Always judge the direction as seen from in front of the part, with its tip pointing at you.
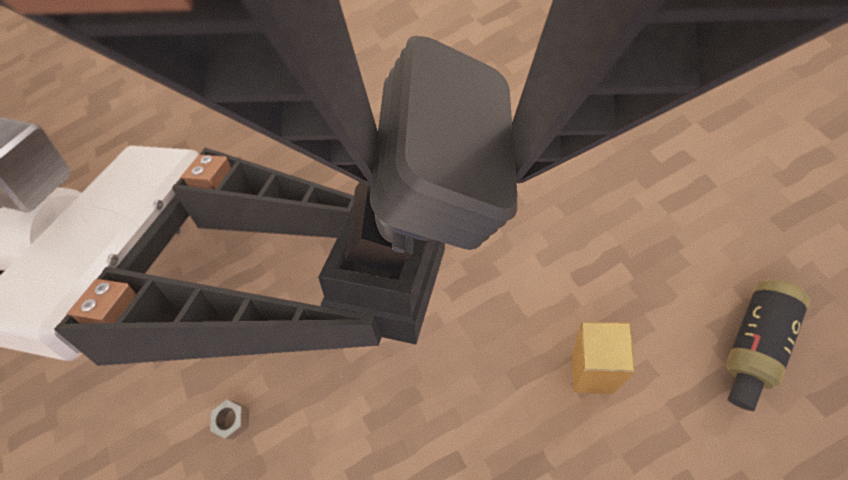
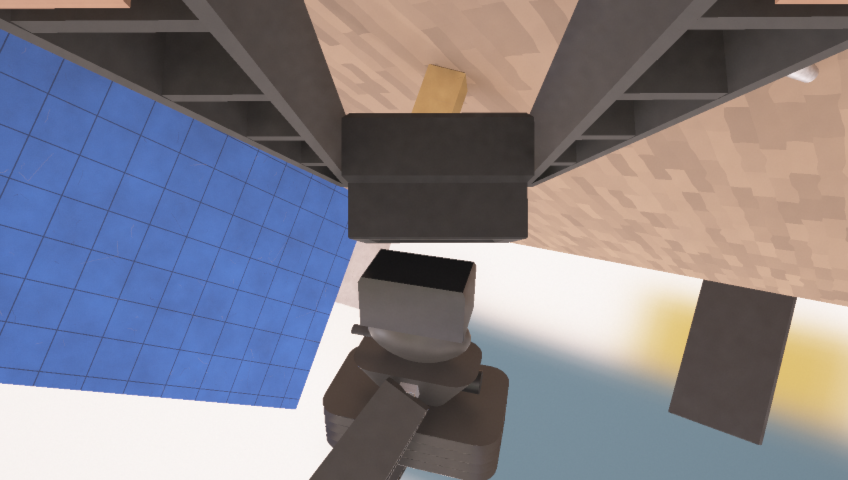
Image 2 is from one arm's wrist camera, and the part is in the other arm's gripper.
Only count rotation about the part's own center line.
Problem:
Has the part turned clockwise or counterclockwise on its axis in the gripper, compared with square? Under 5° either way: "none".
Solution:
none
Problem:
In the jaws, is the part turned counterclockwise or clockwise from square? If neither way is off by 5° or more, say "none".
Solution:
none
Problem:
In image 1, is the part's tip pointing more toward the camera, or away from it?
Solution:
Away
